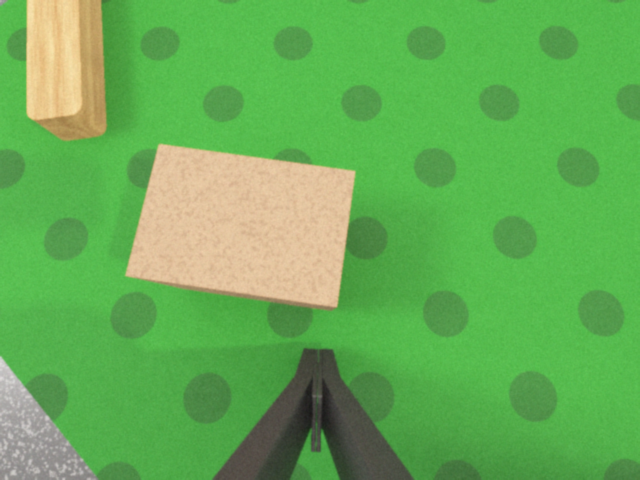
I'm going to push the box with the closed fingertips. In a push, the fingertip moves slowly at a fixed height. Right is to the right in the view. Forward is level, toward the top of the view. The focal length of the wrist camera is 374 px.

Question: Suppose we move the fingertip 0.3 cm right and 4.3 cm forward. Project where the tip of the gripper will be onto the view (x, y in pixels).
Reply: [324, 266]

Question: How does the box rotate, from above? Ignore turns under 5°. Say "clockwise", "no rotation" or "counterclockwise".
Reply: counterclockwise
